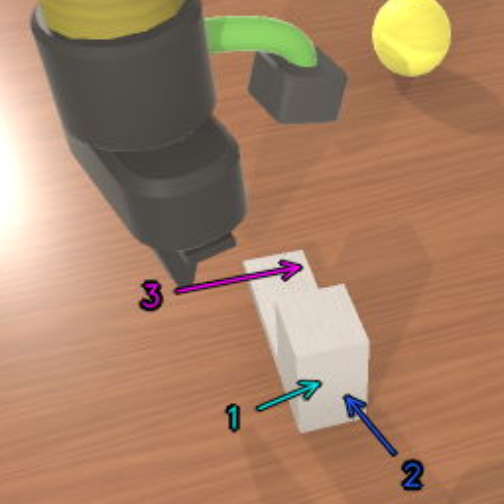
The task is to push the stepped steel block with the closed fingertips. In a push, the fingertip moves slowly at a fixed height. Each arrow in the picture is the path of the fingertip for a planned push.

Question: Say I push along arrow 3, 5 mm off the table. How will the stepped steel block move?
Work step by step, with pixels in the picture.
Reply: The push goes from (177, 291) to (298, 267).
In the picture, it goes mostly right.
The center of mass is at (313, 345). Projected to the push's height, it's at (313, 368).
The push's line passes above the center of mass.
Pushing right, above the center of mass, turns it clockwise.
Answer: It slides, and turns clockwise by about 25° (seen from above).
